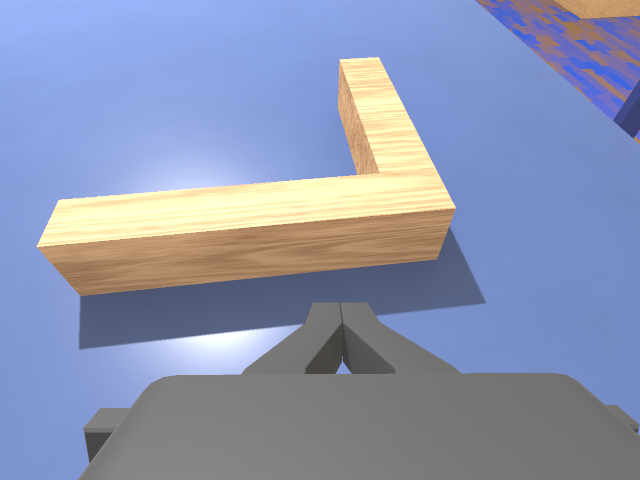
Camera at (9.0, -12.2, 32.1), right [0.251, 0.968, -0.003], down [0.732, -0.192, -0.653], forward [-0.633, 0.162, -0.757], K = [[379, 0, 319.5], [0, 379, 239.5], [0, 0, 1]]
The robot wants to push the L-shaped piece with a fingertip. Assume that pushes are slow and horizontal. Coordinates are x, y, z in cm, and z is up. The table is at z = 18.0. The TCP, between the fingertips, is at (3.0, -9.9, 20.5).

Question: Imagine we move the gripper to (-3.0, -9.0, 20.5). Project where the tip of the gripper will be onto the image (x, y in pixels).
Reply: (320, 199)

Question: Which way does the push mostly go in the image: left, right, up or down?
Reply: up

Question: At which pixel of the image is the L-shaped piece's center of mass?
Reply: (315, 183)

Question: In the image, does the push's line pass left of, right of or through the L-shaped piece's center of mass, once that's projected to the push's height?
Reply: Through it

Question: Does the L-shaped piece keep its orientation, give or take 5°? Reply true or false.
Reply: true
